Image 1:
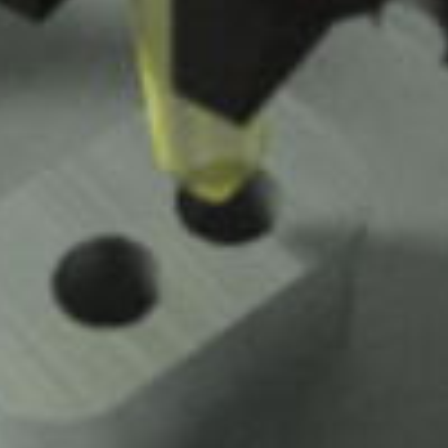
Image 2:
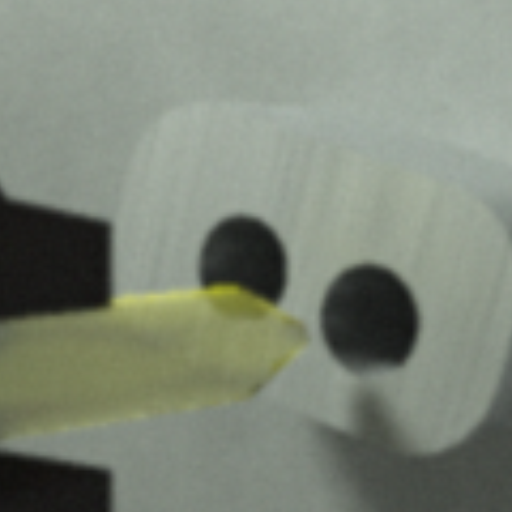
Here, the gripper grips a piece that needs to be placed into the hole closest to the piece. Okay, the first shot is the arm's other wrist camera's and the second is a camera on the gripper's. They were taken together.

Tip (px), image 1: [217, 190]
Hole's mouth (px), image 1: [228, 201]
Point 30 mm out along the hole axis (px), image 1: [235, 0]
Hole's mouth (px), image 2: [368, 320]
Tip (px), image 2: [298, 334]
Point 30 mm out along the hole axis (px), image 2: [187, 352]
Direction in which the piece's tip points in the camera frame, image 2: [0.73, -0.01, 0.69]
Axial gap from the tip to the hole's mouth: 7 mm
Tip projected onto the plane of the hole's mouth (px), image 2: [335, 328]
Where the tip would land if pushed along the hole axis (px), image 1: [216, 230]
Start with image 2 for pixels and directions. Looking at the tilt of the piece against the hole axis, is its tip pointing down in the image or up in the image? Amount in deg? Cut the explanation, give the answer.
Down, 1°
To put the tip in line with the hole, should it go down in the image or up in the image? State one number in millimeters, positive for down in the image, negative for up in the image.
0
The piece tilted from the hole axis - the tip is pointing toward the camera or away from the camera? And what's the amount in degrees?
Toward, 8°
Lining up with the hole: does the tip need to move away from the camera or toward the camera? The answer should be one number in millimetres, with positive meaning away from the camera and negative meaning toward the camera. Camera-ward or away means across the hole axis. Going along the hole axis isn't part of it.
-4
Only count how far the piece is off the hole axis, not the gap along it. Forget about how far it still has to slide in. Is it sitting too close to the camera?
No
